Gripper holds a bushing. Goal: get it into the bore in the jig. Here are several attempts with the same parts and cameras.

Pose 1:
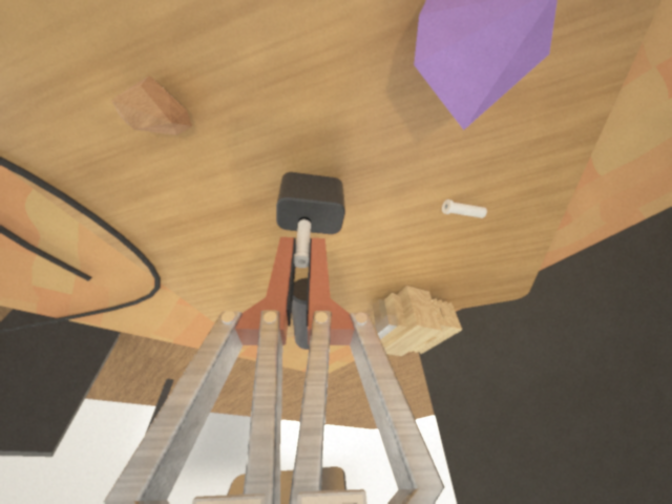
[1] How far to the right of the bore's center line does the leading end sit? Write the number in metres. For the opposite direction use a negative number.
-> 0.0000
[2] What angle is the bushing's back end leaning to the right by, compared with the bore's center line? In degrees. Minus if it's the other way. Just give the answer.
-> 0
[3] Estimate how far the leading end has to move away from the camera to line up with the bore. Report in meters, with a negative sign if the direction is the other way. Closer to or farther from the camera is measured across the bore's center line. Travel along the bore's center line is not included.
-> 0.0000

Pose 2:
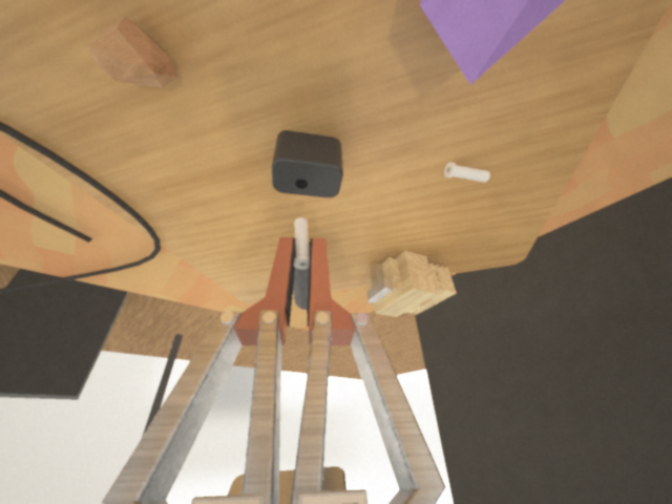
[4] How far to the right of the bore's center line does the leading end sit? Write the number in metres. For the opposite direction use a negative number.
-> 0.0014
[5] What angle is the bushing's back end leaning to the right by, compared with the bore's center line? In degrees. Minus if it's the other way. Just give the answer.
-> 6
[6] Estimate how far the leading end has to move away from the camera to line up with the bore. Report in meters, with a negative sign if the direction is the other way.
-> -0.0116

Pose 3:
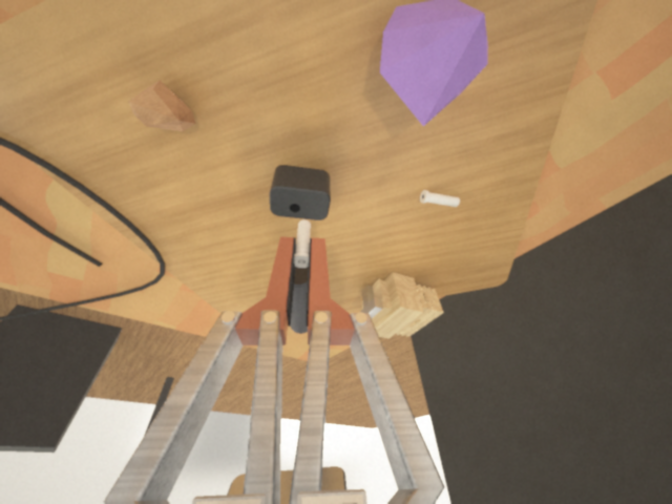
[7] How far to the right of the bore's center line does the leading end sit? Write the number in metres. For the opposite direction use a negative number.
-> 0.0066
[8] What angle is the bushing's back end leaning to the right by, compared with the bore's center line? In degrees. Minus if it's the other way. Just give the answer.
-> 0
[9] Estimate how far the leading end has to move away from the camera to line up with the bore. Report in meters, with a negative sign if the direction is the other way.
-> 0.0081

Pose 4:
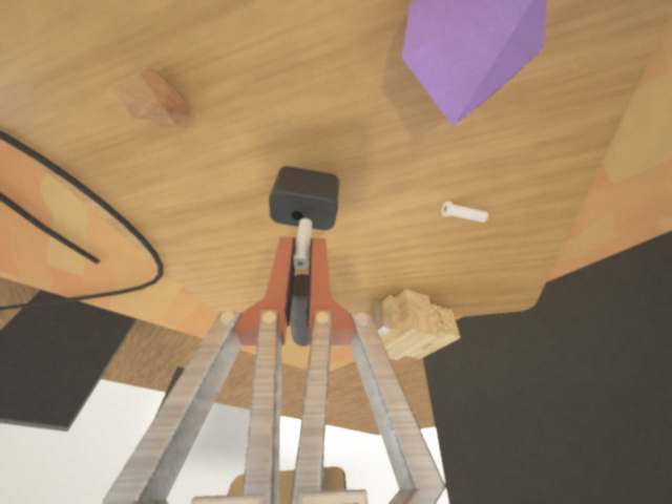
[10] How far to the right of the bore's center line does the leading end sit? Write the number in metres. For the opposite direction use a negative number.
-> 0.0055
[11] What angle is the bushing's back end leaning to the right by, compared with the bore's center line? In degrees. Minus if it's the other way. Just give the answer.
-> 3
